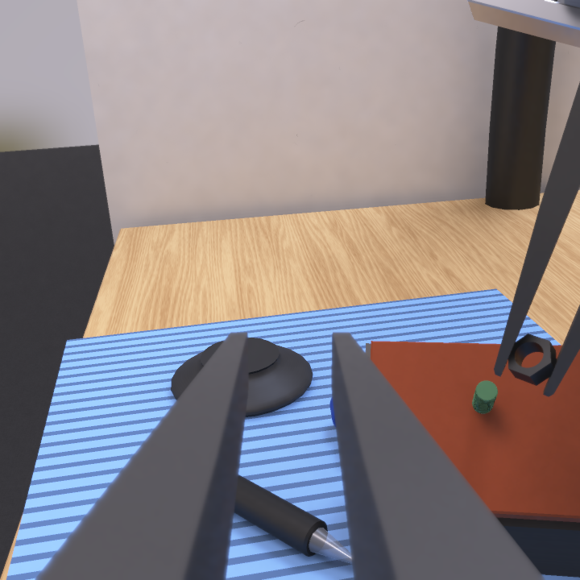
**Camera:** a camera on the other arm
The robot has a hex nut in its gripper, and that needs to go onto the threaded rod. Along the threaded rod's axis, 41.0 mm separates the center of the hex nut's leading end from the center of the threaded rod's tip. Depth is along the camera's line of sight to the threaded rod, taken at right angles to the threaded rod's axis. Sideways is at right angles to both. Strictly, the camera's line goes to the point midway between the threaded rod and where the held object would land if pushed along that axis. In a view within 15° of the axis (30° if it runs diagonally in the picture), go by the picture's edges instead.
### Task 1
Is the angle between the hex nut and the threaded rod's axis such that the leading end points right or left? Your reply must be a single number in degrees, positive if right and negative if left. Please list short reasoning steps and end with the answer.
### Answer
Leading end at [535, 364]
10 mm back along its center line: [525, 349]
If it were straight, that would be at [540, 354]
The difference has a component of 15.7 px left
At about 3.52 px/mm, that's 15.7 / 3.52 = 4.5 mm
Its rear end leans asin(4.5 / 10) = 27° that way, so its leading end points right
Answer: 27
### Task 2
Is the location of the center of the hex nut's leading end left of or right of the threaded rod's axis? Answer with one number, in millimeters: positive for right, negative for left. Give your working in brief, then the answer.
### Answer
Leading end at [535, 364], threaded rod at [486, 390]
Gap along the axis ≈ 41.0 mm
Pushed straight on, it lands at [518, 400]
Its miss has a component of 33.1 px right
Scale that way ≈ 2.9 px/mm
Offset = 33.1 / 2.9 = 11.4 mm
Answer: 11.4
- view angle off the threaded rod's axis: 17°
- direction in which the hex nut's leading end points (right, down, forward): [0.53, 0.51, 0.67]
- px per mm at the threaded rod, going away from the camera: 2.6
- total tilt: 26°
